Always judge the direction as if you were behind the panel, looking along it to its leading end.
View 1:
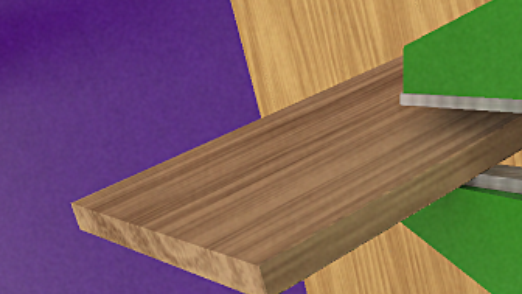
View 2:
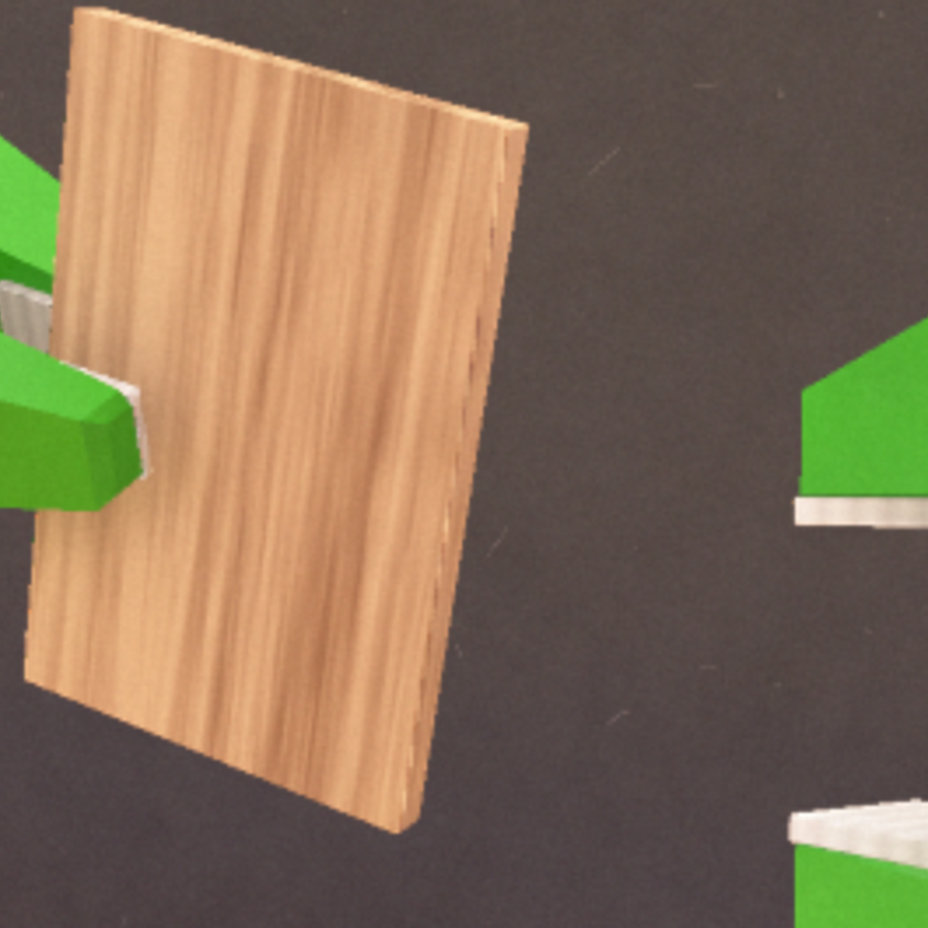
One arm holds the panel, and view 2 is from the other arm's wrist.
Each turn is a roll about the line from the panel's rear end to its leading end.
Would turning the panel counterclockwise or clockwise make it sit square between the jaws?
clockwise

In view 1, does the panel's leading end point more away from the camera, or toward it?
away
